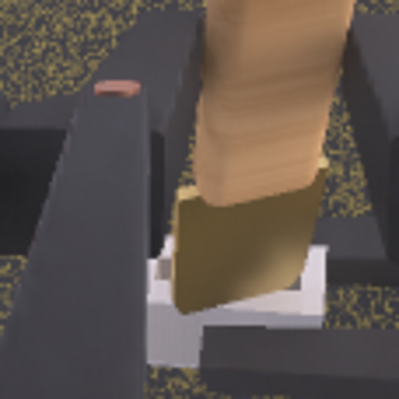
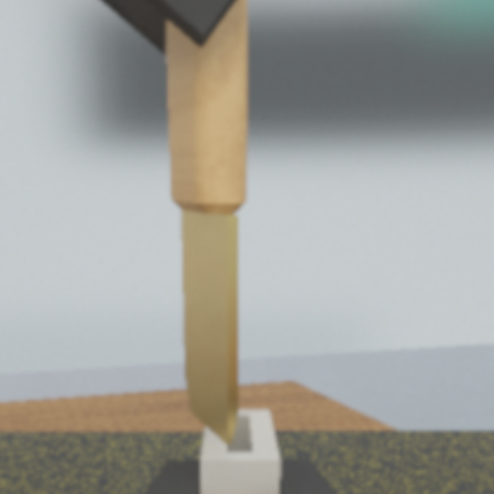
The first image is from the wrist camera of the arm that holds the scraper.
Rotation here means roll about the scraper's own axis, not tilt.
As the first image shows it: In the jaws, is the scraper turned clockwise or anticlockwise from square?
anticlockwise
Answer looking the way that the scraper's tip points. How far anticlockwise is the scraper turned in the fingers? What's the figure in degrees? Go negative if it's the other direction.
18
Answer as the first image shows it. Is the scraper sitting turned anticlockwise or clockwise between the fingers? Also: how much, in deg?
18° anticlockwise
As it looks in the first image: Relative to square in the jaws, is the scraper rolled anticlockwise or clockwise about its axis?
anticlockwise
